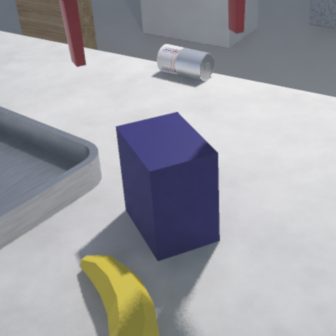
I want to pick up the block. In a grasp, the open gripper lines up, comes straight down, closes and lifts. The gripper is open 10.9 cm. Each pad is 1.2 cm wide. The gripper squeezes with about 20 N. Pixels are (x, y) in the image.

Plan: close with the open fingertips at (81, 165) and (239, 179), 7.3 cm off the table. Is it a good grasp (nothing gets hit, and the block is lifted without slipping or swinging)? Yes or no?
No
